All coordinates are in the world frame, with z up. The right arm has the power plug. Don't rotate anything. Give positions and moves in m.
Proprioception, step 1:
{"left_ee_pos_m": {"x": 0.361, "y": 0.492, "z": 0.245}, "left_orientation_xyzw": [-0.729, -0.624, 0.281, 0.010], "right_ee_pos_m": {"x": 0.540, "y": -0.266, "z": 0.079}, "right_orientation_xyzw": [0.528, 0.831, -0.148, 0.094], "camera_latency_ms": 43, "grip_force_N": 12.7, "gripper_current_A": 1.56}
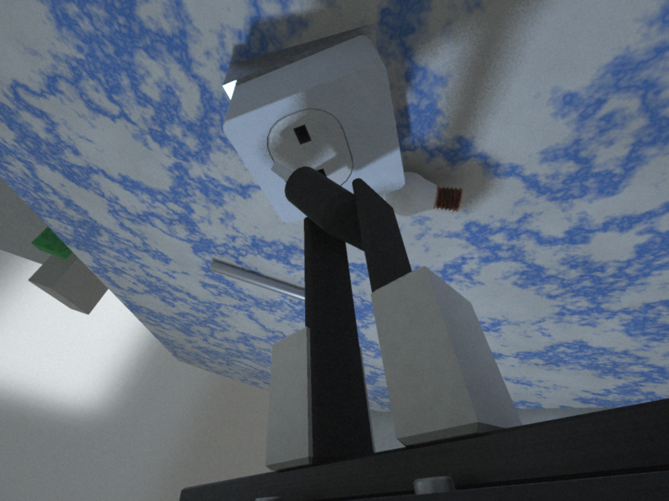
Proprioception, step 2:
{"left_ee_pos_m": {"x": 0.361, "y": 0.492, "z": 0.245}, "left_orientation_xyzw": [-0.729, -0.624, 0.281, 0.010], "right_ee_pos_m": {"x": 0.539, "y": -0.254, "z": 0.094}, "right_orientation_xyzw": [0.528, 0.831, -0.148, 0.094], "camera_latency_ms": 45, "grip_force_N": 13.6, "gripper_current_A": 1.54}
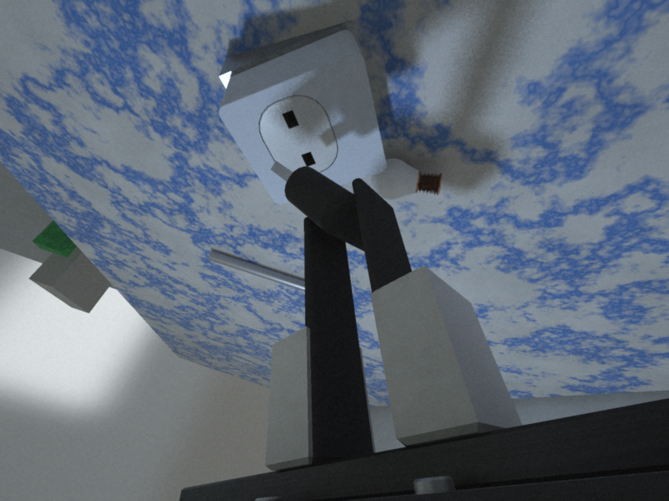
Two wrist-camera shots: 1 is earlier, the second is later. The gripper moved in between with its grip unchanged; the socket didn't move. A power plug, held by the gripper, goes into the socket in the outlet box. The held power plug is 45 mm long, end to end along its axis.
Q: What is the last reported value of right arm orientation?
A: [0.528, 0.831, -0.148, 0.094]
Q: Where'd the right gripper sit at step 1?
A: {"x": 0.540, "y": -0.266, "z": 0.079}
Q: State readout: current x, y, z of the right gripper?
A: {"x": 0.539, "y": -0.254, "z": 0.094}
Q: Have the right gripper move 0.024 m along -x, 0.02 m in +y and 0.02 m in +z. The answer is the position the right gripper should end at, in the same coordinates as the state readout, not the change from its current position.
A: {"x": 0.515, "y": -0.234, "z": 0.114}
